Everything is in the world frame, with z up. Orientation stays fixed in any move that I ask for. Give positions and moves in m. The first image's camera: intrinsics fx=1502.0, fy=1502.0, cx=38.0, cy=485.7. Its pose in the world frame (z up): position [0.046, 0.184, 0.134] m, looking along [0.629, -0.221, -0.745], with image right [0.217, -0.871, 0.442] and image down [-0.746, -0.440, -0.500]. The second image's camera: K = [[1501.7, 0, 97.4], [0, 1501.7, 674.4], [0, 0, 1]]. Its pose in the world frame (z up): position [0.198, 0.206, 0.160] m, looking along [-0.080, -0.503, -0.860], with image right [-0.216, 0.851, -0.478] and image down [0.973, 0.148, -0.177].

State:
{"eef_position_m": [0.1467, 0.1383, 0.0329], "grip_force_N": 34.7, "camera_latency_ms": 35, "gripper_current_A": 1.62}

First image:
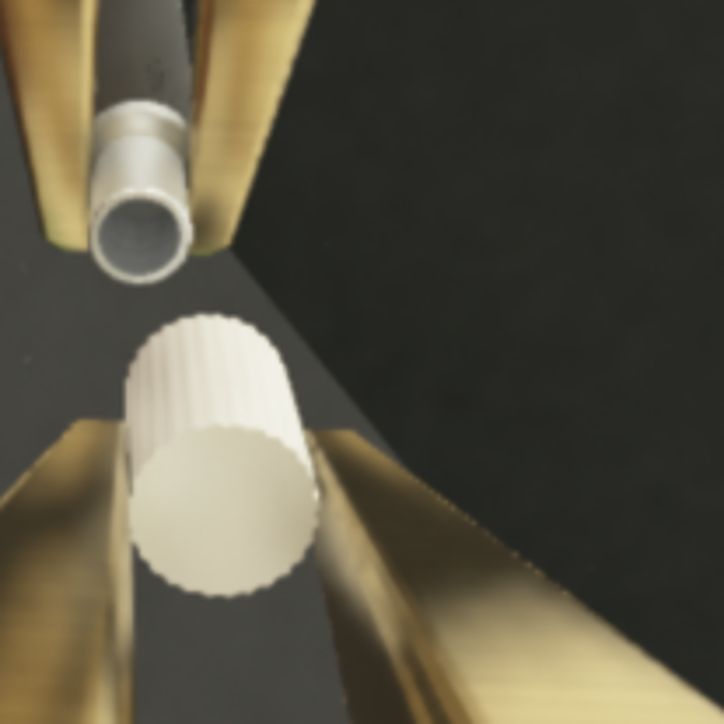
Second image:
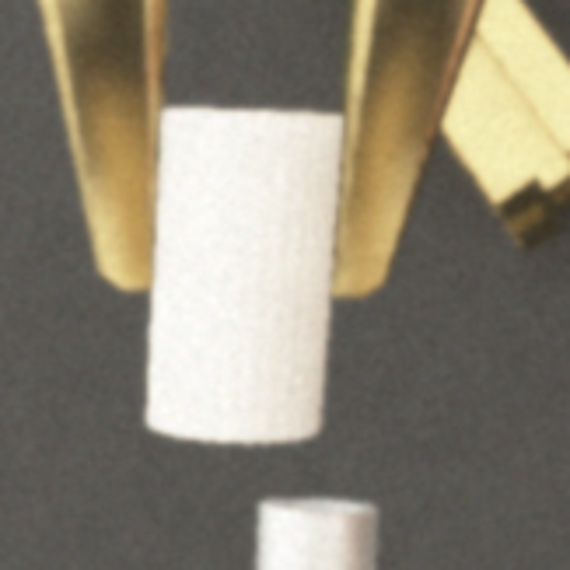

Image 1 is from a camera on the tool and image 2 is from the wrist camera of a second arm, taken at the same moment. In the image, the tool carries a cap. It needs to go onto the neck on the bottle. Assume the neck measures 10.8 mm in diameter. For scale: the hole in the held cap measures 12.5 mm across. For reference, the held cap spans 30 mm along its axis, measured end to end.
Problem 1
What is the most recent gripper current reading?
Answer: 1.62 A
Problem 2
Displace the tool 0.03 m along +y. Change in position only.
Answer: [0.0000, 0.0300, 0.0000]
